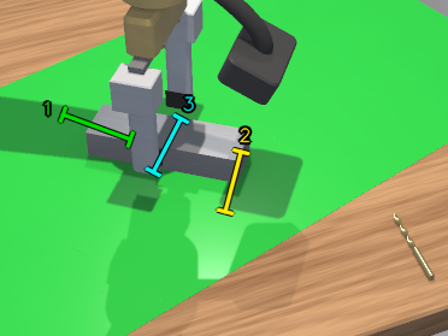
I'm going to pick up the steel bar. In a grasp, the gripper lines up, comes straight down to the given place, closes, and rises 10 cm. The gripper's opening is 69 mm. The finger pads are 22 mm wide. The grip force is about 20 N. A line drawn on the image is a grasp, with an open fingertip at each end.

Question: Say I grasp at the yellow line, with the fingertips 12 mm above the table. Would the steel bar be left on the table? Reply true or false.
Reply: true
